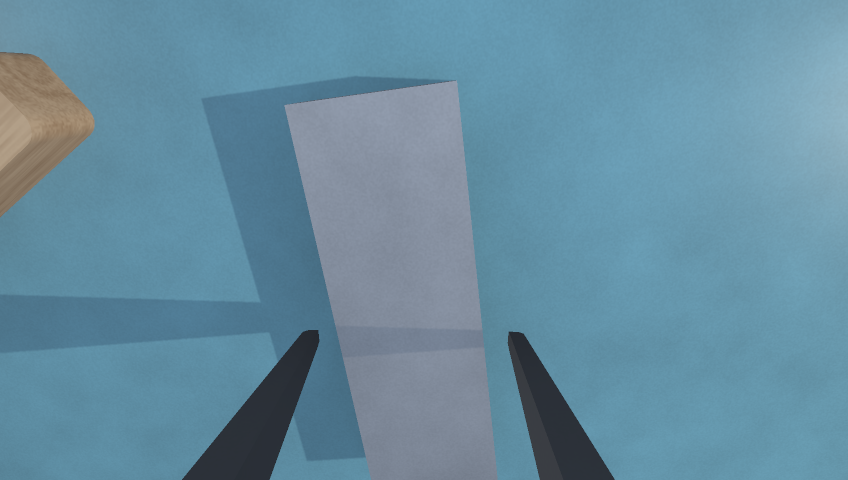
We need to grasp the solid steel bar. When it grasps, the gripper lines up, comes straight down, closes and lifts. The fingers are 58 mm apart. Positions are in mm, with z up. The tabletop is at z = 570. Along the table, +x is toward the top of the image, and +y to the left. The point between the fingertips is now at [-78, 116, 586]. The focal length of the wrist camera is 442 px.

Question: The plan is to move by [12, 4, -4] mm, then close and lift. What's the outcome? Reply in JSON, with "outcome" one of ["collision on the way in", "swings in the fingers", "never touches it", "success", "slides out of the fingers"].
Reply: {"outcome": "success"}

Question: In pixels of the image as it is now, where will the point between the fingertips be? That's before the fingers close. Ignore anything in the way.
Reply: [401, 295]

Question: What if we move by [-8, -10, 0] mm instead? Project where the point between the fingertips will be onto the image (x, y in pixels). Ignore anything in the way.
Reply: [444, 359]
